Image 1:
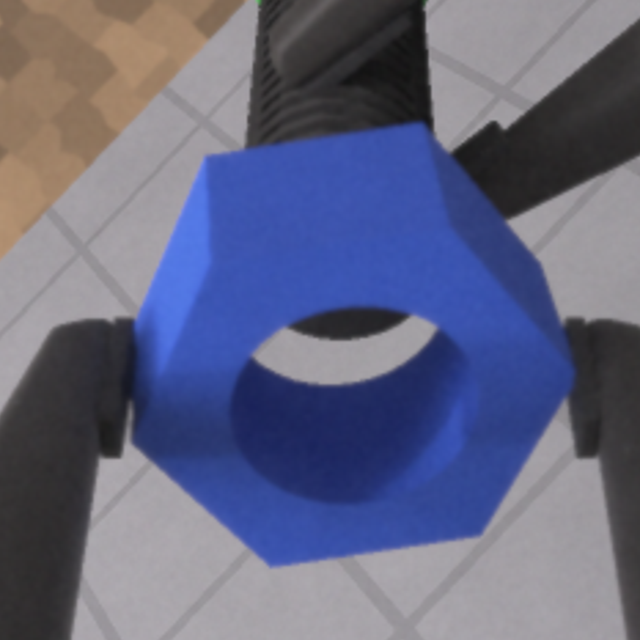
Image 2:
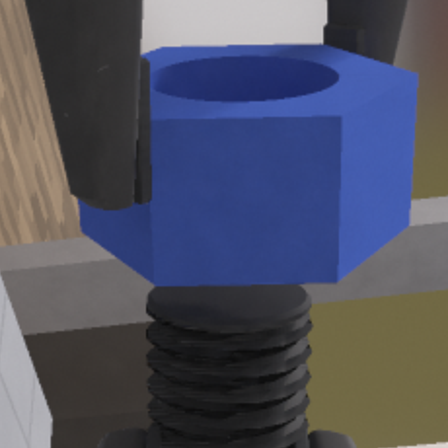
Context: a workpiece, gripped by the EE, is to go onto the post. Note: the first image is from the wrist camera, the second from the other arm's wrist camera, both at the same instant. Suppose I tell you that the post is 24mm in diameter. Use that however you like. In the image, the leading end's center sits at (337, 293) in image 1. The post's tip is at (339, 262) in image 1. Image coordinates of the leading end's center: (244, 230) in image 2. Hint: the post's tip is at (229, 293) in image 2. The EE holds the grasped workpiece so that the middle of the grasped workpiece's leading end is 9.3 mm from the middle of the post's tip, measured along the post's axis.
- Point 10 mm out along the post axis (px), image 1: (339, 315)
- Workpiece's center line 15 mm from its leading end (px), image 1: (349, 376)
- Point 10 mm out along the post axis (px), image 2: (230, 222)
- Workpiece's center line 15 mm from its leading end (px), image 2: (243, 119)
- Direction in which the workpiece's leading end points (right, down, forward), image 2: [0.02, 0.87, 0.49]
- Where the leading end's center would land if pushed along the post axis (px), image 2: (243, 296)
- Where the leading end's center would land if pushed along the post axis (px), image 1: (337, 245)
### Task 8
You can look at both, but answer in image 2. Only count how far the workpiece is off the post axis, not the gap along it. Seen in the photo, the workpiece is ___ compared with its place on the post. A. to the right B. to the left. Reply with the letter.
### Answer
A
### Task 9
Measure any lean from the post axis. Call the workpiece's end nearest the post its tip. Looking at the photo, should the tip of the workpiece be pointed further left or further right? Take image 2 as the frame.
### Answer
It should be pointed further left.
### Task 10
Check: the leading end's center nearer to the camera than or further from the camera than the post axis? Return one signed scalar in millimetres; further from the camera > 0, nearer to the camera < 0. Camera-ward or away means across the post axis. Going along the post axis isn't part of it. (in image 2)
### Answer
-1
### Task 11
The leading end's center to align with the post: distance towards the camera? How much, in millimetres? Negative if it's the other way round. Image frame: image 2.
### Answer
-1
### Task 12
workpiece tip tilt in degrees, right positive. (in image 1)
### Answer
-5
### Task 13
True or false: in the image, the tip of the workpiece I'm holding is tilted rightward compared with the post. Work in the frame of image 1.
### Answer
False
